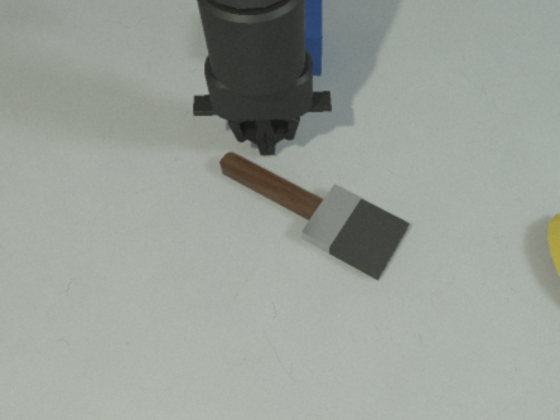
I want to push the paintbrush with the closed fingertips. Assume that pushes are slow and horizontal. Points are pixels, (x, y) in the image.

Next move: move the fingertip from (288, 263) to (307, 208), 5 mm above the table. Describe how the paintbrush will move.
It slides, and turns clockwise by about 25° (seen from above).
